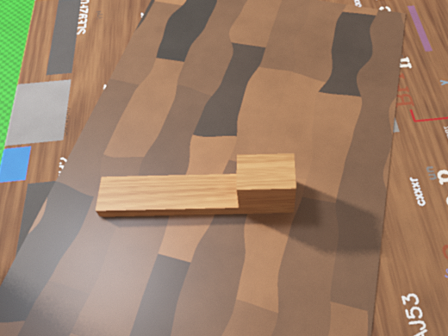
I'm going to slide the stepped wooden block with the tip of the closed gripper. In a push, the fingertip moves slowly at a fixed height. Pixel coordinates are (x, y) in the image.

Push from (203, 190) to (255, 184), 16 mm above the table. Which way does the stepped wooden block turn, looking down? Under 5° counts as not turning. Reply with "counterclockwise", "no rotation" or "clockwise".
no rotation

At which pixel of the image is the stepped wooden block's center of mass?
(225, 188)

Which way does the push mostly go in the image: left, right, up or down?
right
